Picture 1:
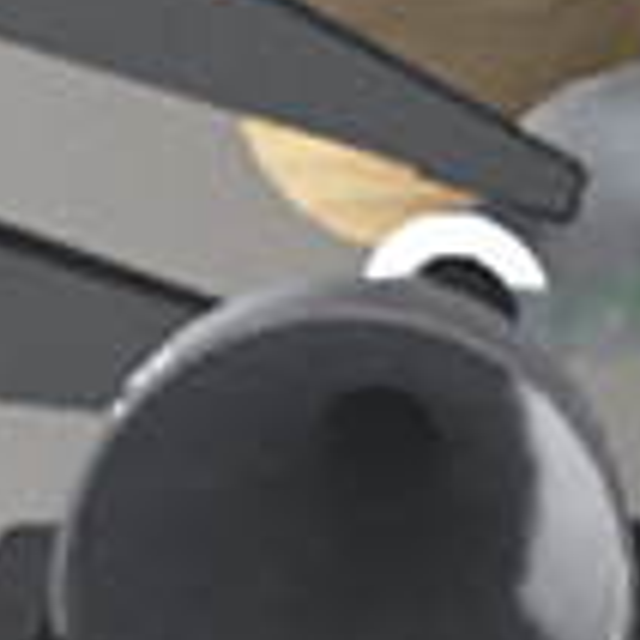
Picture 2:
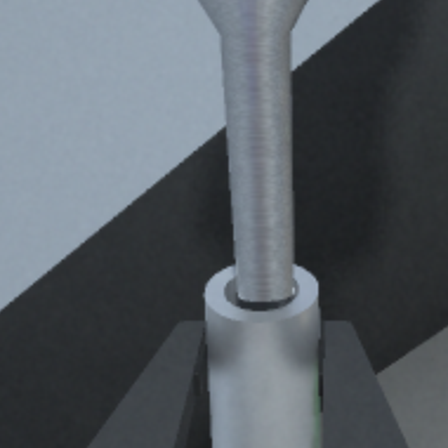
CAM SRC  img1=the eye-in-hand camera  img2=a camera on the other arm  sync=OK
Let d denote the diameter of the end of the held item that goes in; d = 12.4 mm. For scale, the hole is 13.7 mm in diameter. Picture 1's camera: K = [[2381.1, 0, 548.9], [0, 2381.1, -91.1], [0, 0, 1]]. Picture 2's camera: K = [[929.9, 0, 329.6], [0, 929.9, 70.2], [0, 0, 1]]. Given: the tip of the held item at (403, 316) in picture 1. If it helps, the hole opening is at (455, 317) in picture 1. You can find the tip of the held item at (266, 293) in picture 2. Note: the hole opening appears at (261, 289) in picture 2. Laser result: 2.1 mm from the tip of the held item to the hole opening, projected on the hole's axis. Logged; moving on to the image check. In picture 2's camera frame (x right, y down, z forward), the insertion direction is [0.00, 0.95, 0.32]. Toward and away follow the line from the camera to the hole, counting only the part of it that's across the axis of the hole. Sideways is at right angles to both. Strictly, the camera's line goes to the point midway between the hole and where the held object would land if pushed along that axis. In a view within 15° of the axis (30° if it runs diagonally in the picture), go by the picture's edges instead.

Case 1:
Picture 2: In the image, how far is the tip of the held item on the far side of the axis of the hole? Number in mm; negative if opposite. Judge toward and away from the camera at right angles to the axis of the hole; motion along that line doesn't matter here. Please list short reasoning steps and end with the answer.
Picture 2: leading end at (266, 293), hole at (261, 289)
Picture 1: leading end at (403, 316), hole at (455, 317)
Let g be the gap along the axis, d the offset away from picture 2's camera, and s the offset to the right in picture 2
s ≈ 0.7 mm
In picture 2 it looks -0.8 mm out along the axis: 0.85 g + 0.53 d = -0.8
In picture 1 it looks 4.6 mm out along the axis: 0.37 g - 0.69 d + 0.62 s = 4.6
Solving: g = 2.1 mm, d = -4.9 mm
Answer: -4.9
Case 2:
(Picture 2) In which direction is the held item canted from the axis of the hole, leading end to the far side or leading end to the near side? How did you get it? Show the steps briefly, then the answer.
If it were straight, the held item would be seen about 58° from end-on
It's seen about 75° from end-on
Its back end leans 75 - 58 = 17° to the far side, so its leading end points to the near side
Answer: Near side
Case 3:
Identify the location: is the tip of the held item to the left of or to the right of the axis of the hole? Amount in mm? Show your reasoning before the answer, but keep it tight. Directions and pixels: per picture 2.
Leading end at (266, 293), hole at (261, 289)
Gap along the axis ≈ 2.1 mm
Pushed straight in, it lands at (266, 304)
Its miss has a component of 4.1 px right
Scale that way ≈ 5.61 px/mm
Offset = 4.1 / 5.61 = 0.7 mm
Answer: 0.7 mm right
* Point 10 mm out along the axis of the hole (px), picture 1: (423, 336)
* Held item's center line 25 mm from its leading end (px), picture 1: (389, 382)
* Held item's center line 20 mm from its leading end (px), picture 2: (261, 180)
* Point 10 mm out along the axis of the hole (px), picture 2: (260, 240)
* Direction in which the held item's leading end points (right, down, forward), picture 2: [0.04, 1.00, 0.03]
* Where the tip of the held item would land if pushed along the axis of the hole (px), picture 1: (410, 313)
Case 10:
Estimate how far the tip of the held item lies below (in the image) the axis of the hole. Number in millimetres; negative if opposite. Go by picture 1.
-2.7
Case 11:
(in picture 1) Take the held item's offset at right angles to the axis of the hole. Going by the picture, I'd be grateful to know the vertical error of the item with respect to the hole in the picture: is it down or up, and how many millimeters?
Up, 2.7 mm
